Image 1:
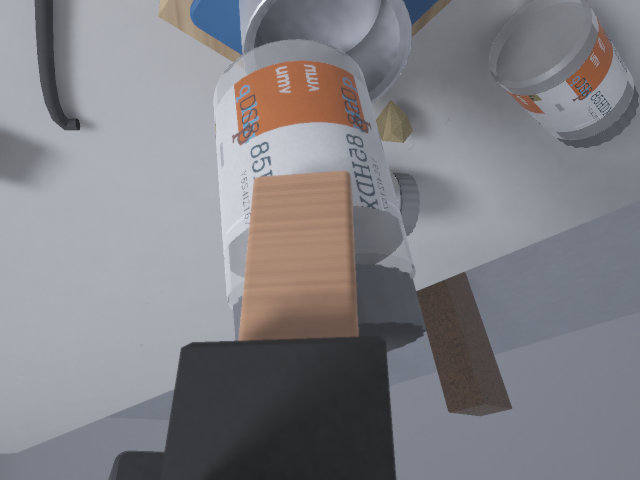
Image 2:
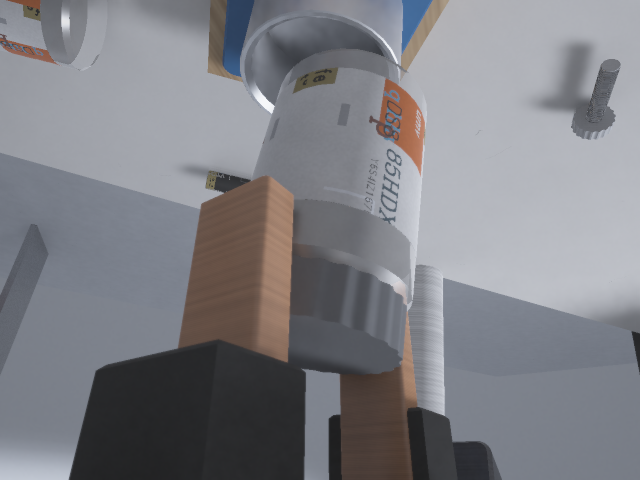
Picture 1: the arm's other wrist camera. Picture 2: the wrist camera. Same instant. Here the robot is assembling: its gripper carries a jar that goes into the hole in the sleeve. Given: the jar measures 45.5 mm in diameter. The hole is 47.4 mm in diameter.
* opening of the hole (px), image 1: (328, 56)
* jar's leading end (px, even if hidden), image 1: (290, 98)
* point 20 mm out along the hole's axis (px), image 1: (338, 99)
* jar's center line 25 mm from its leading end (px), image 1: (301, 166)
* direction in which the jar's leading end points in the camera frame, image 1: [-0.15, -0.90, 0.42]
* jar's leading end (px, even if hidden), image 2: (351, 109)
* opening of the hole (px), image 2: (319, 82)
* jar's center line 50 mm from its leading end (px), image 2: (324, 248)
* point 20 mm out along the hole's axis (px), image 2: (312, 128)
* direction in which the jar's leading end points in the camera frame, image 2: [0.17, -0.86, 0.48]
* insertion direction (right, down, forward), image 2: [0.11, -0.90, 0.41]
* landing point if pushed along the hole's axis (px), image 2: (355, 69)
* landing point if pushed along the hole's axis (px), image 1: (285, 62)
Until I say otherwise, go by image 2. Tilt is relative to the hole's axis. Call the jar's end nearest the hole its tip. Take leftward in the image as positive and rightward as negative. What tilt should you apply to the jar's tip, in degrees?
4°
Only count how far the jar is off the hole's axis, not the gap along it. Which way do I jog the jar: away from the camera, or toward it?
away
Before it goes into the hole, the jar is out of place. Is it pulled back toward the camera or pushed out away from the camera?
Pulled back
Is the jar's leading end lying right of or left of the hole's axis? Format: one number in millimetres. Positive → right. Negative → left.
+12
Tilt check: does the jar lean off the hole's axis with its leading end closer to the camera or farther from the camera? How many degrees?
farther, 5°
